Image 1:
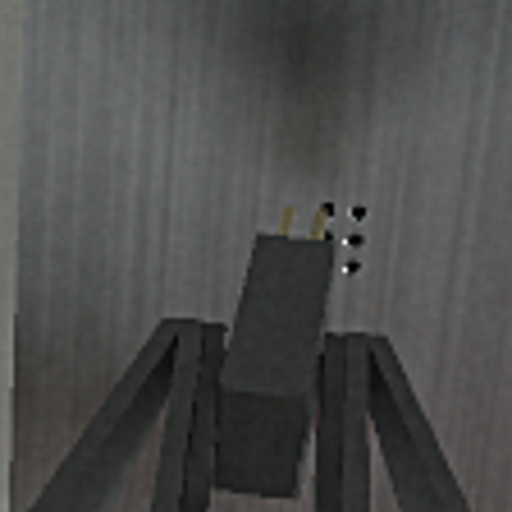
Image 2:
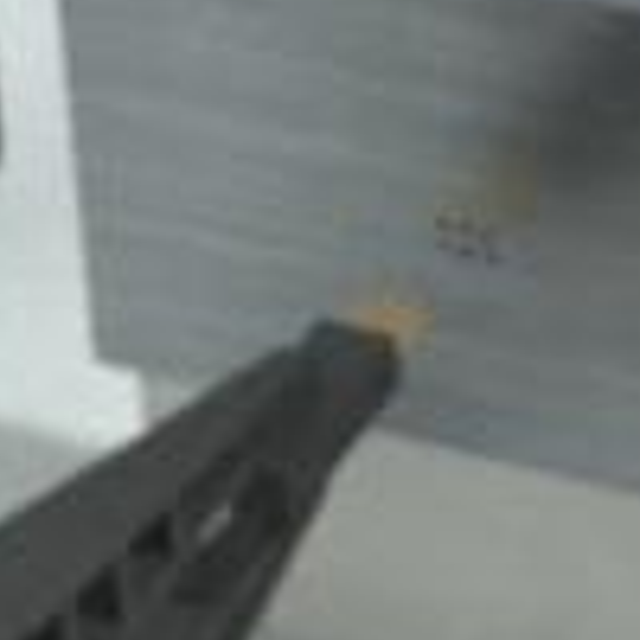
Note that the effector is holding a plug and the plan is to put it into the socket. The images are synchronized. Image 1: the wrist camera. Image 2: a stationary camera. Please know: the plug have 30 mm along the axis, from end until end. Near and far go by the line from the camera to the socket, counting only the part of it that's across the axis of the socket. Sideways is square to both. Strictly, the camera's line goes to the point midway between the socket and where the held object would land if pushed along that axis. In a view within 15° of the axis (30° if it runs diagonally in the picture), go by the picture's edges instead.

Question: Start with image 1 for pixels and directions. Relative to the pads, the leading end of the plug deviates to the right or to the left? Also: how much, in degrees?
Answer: 4 degrees right
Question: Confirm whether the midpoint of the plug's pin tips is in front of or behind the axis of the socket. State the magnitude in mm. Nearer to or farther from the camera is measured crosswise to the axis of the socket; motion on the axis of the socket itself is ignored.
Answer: 4 mm in front
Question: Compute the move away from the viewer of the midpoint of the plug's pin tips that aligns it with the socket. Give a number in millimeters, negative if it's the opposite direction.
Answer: 4
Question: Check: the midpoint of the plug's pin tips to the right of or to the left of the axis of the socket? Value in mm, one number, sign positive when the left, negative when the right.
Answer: 3
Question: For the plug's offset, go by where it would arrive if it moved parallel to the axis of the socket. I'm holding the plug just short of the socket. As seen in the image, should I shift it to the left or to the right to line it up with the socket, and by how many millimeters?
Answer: To the right, 3 mm
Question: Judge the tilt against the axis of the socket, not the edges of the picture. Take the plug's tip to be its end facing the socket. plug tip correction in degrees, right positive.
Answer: -4
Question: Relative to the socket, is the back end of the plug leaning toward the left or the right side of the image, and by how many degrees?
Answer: Toward the left side, 4 degrees
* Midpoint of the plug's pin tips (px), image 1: (302, 241)
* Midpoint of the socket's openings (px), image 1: (340, 240)
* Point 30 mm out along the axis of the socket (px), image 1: (333, 435)
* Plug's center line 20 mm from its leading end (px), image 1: (275, 370)
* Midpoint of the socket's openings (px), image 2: (465, 242)
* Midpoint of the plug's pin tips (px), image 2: (397, 304)
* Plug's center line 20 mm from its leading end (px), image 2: (300, 427)
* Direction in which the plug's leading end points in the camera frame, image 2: [0.36, -0.45, 0.82]
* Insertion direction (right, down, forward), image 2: [0.37, -0.38, 0.85]
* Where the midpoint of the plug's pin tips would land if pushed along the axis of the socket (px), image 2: (435, 261)
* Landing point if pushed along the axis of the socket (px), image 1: (305, 196)
